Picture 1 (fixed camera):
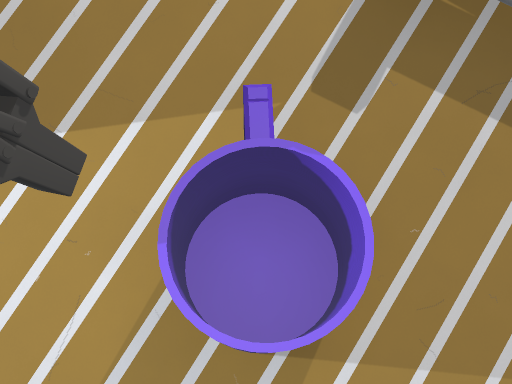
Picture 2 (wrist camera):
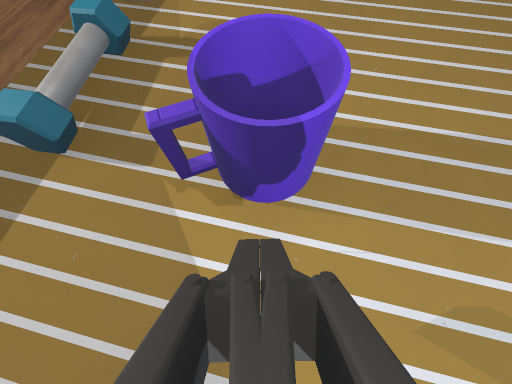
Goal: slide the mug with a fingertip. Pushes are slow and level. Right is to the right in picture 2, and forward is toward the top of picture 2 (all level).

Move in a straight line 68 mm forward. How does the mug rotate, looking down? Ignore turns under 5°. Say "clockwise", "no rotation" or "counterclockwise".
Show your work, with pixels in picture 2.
The push goes from (259, 262) to (259, 143).
In picture 2, it goes mostly up.
The center of mass is at (258, 131). Projected to the push's height, it's at (258, 112).
The push's line passes through the center of mass.
Pushing up, through the center of mass, slides it with almost no turn.
Answer: no rotation

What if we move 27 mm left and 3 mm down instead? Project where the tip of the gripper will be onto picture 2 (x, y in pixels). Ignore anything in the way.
(204, 263)

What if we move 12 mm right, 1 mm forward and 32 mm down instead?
(279, 267)
